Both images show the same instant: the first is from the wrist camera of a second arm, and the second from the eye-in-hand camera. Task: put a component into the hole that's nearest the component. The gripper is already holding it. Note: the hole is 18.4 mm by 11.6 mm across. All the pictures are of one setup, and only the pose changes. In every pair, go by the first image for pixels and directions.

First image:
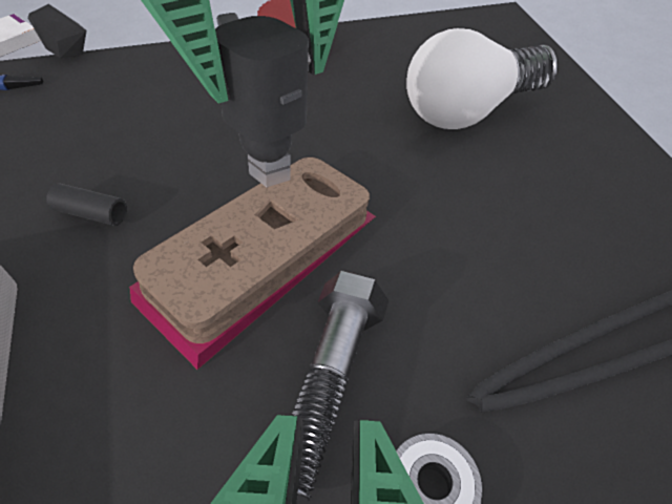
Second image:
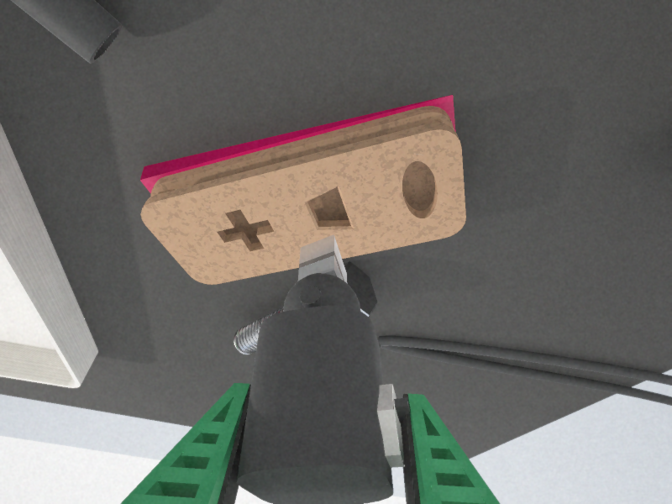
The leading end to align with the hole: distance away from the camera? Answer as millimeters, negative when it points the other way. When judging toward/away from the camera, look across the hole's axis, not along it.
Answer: -1

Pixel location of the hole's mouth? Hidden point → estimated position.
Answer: [274, 215]

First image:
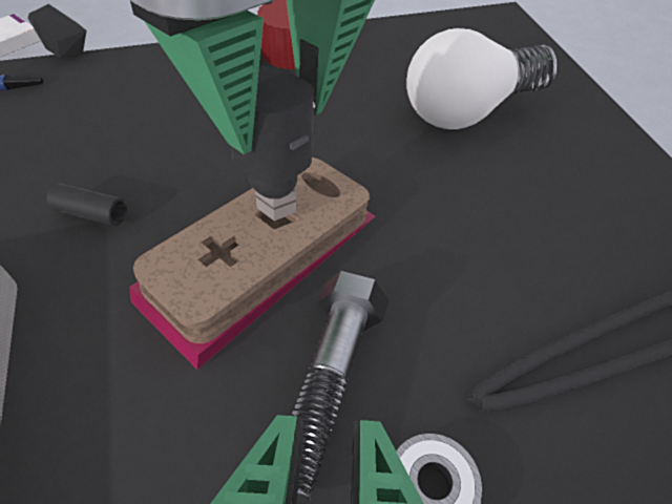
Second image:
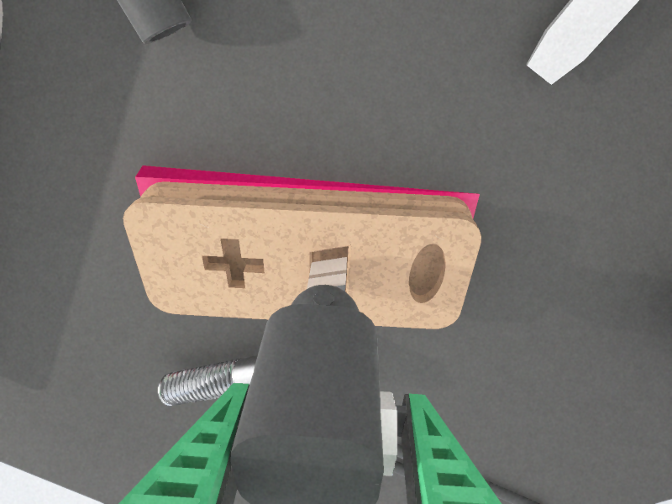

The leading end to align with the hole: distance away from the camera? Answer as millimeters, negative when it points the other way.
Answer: 0

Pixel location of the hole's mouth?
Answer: [274, 215]

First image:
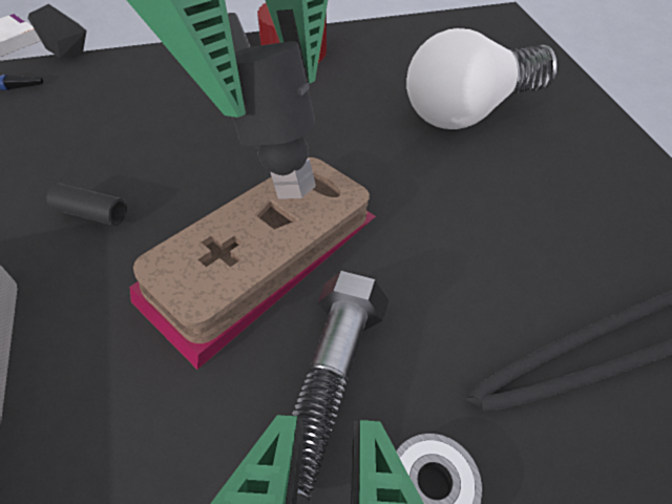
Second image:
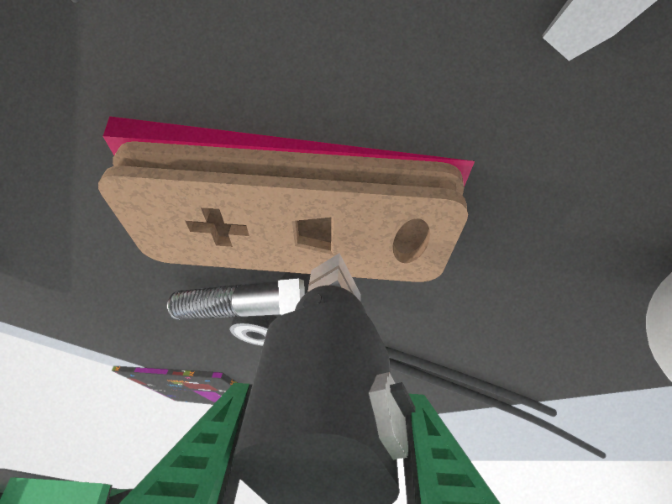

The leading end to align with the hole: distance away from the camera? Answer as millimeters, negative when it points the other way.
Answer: -2

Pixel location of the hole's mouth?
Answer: [274, 215]

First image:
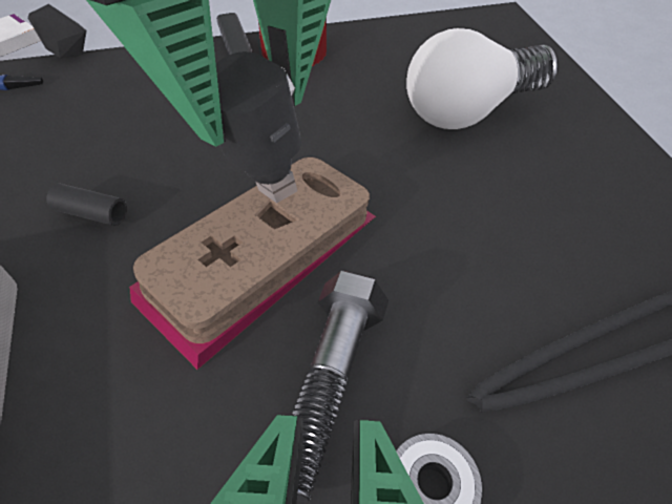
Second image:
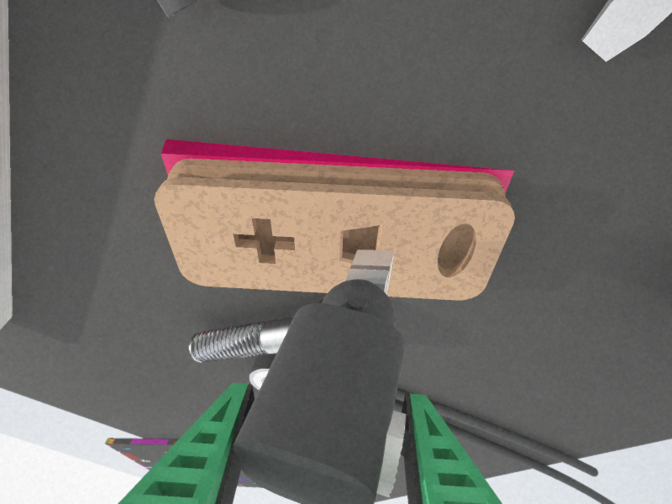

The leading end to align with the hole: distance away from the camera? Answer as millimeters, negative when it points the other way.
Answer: -5

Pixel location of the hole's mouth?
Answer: [274, 215]

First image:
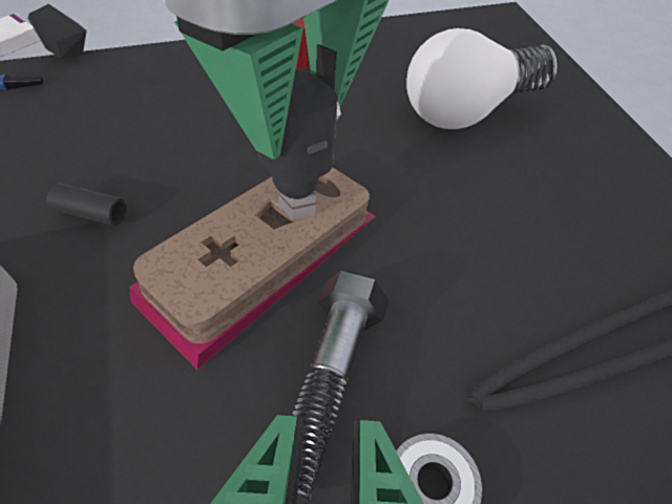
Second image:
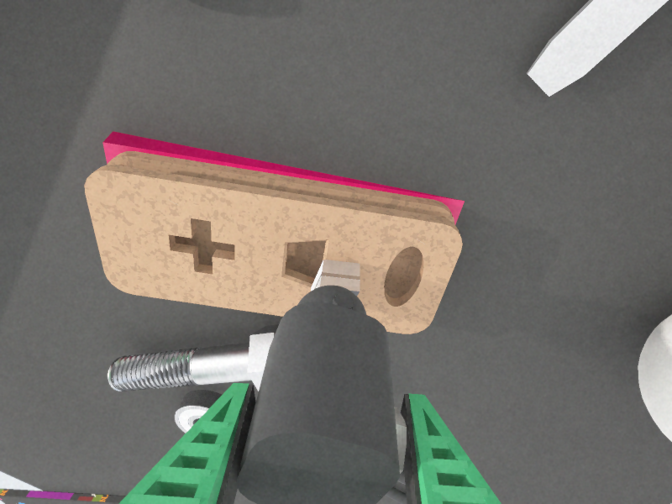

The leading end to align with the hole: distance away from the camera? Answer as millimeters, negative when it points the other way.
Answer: -4

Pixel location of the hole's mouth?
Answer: [274, 215]
